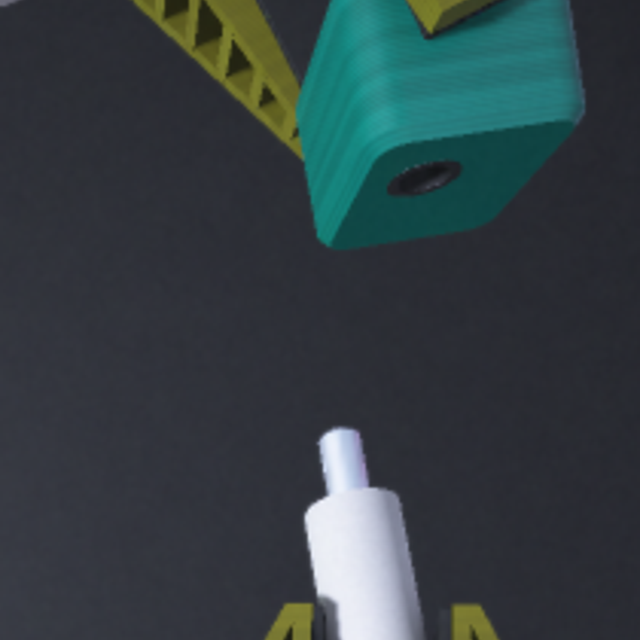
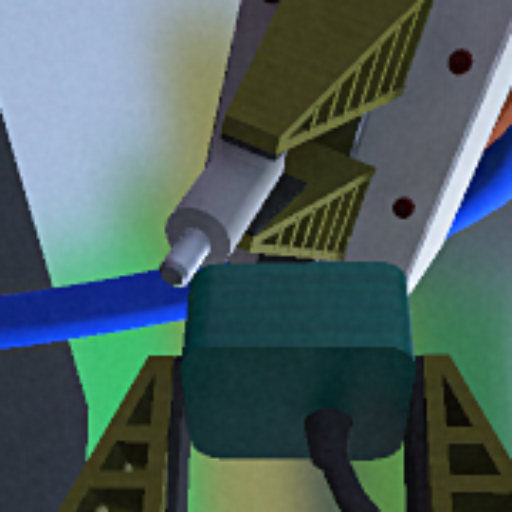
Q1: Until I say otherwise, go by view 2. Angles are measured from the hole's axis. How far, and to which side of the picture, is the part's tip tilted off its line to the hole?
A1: 19° to the left
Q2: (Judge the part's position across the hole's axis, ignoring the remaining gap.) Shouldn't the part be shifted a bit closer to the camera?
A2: Yes
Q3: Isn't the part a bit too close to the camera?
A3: No
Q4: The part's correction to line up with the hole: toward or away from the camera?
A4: Toward
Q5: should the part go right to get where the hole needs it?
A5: yes
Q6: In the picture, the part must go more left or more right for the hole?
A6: More right
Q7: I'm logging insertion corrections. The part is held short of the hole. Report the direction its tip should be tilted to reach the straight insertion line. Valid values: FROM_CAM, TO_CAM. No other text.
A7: FROM_CAM
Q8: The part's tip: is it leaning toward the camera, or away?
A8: toward
